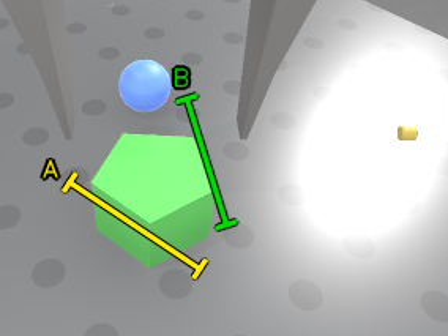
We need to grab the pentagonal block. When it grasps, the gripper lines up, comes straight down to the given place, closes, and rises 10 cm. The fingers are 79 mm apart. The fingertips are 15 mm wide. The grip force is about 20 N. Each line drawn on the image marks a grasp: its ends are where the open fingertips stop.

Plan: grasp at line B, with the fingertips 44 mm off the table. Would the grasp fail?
Yes.
